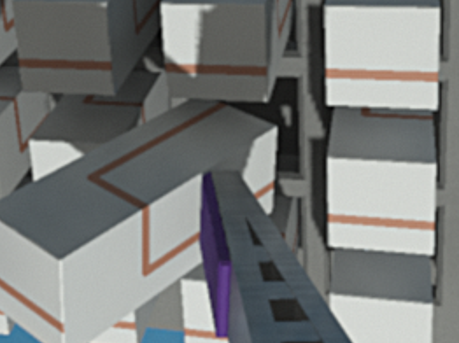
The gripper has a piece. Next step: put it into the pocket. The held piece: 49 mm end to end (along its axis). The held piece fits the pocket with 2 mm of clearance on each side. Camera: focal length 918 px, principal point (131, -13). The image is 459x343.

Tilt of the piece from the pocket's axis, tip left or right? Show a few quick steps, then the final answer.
Tip at (235, 151)
30 mm back along its center line: (115, 225)
If it were straight, that would be at (202, 248)
The difference has a component of 91.8 px left
At about 6.69 px/mm, that's 91.8 / 6.69 = 13.7 mm
Its back end leans asin(13.7 / 30) = 27° that way, so its tip points right
So: Right
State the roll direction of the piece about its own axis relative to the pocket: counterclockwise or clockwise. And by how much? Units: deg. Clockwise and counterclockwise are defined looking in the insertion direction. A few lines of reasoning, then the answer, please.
Across its tip, its midline runs from (199, 134) to (275, 169)
Matched to the pocket, that would run from (199, 138) to (275, 165)
So it's rolled about 6° clockwise
So: 6° clockwise
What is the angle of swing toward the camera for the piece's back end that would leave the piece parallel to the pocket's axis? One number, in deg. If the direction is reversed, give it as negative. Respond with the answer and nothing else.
10
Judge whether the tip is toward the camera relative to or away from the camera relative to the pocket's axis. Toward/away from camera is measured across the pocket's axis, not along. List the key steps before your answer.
Tip at (235, 151), pocket at (245, 125)
Gap along the axis ≈ 19.2 mm
Pushed straight in, it lands at (251, 104)
Its miss has a component of 21.6 px toward the camera
Scale that way ≈ 4.54 px/mm
Offset = 21.6 / 4.54 = 4.8 mm
So: Toward
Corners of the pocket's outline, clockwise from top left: (190, 75), (297, 78), (300, 175), (196, 169)
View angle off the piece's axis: 47°
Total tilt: 29°
